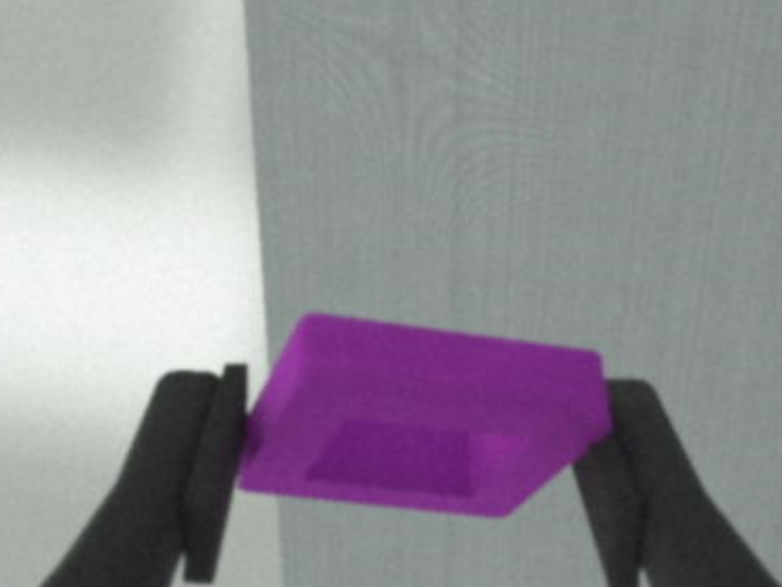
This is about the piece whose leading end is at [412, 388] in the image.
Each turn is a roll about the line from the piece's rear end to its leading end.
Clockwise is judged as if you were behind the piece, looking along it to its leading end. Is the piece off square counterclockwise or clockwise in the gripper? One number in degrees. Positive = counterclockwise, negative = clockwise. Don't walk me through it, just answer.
-15

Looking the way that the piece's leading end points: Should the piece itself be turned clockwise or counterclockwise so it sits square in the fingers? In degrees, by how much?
counterclockwise, 15°

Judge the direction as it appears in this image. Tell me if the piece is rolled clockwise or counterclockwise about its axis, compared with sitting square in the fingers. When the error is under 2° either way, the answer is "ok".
clockwise
